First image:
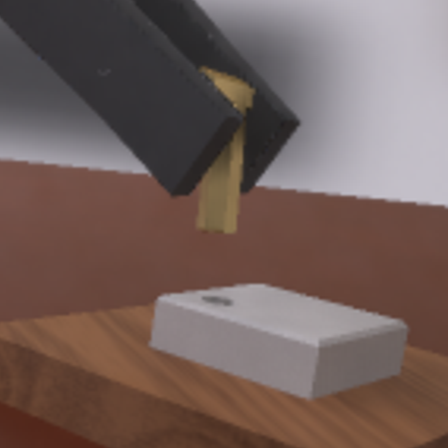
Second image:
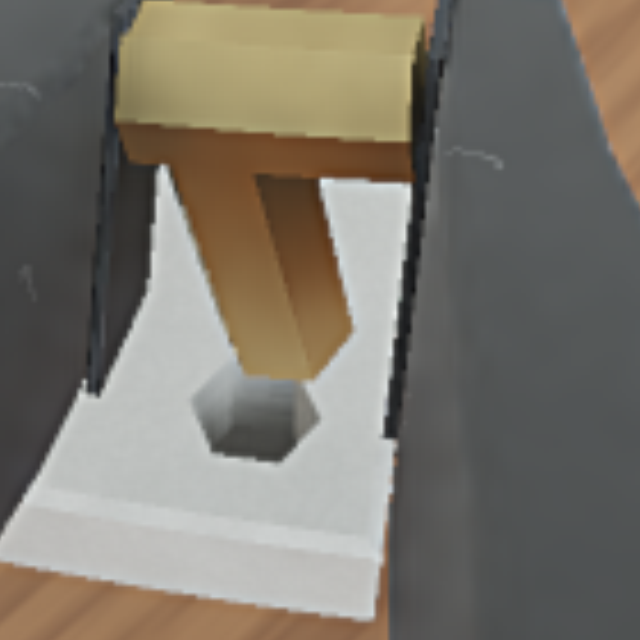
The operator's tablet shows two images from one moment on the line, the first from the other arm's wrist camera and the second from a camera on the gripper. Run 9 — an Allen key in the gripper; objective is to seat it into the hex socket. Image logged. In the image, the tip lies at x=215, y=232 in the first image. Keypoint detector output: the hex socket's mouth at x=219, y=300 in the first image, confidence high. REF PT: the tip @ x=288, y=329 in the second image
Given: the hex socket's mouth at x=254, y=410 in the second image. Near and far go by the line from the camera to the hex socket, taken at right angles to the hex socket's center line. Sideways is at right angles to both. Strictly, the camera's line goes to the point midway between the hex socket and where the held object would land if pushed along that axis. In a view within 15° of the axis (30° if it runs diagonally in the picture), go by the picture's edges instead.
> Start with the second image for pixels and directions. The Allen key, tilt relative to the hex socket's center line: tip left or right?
right

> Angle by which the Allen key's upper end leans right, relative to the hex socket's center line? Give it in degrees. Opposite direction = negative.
-8

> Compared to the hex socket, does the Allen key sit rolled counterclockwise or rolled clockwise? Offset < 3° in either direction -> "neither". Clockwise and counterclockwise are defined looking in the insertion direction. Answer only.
neither

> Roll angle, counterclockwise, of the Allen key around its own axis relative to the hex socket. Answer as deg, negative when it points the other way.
0

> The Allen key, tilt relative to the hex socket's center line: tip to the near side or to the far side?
far side

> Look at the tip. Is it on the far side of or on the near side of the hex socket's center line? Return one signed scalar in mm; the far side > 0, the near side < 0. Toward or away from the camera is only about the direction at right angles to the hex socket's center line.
-3

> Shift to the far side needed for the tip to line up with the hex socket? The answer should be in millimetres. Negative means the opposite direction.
3
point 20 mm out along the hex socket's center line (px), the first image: x=231, y=218
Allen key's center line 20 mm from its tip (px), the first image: x=223, y=148
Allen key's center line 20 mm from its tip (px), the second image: x=247, y=194
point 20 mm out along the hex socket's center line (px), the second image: x=255, y=271
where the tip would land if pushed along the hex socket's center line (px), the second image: x=285, y=439
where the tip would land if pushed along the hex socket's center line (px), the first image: x=206, y=299
